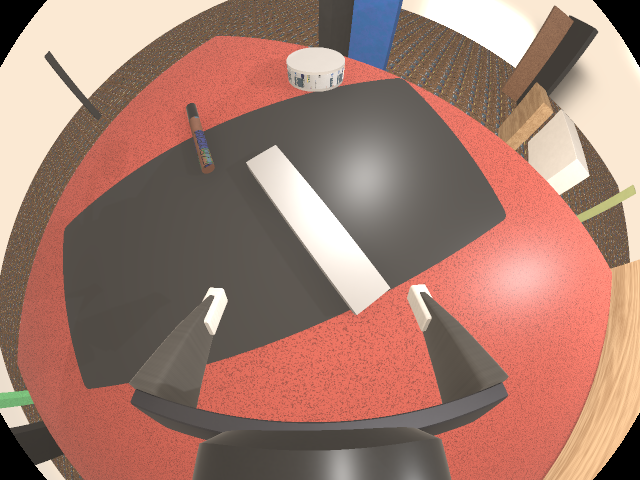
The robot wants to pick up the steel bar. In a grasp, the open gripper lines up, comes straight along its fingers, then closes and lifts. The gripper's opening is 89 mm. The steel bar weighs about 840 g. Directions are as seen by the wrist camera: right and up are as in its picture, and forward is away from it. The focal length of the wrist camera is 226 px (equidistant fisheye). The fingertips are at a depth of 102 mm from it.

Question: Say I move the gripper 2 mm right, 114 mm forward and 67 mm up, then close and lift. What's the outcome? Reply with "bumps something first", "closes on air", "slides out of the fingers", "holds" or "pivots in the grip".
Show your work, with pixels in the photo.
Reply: Open fingertips: (274, 199) and (365, 198)
Their height above the table: 10 mm
Way in: a finger hits the steel bar at (273, 200).
Answer: bumps something first
